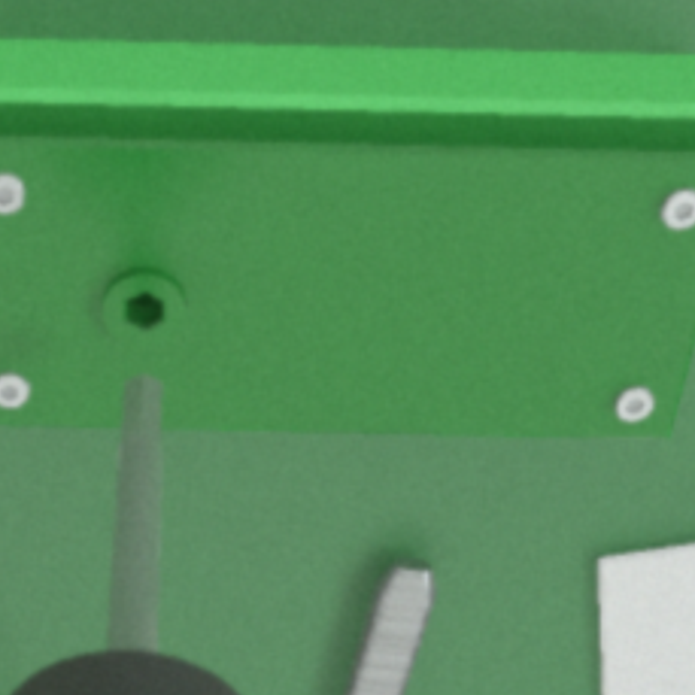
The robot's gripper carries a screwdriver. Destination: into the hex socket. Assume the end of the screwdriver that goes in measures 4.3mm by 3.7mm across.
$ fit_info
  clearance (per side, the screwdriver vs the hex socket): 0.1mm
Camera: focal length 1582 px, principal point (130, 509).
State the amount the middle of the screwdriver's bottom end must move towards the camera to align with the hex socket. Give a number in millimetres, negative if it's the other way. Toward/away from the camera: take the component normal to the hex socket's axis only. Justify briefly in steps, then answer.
Leading end at (143, 388), hex socket at (144, 312)
Gap along the axis ≈ 11.5 mm
Pushed straight in, it lands at (142, 330)
Its miss has a component of 18.8 px away from the camera
Scale that way ≈ 8.35 px/mm
Offset = 18.8 / 8.35 = 2.3 mm
Final answer: +2.3
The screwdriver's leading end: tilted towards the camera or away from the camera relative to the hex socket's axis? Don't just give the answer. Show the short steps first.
If it were straight, the screwdriver would be seen about 32° from end-on
It's seen about 36° from end-on
Its back end leans 36 - 32 = 4° away from the camera, so its leading end points towards the camera
Final answer: Towards
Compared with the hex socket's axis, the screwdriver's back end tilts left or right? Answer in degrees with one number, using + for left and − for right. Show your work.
Leading end at (143, 388)
30 mm back along its center line: (133, 597)
If it were straight, that would be at (143, 577)
The difference has a component of 9.9 px left
At about 11.81 px/mm, that's 9.9 / 11.81 = 0.8 mm
Its back end leans asin(0.8 / 30) = 2° that way, so its leading end points right
Final answer: +2
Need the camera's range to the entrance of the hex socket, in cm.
16.7 cm
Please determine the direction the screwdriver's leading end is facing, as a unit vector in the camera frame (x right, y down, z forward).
[0.03, -0.65, 0.76]
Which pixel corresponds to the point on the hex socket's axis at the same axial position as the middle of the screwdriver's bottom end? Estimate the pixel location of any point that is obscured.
(144, 369)
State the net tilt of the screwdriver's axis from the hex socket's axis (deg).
5
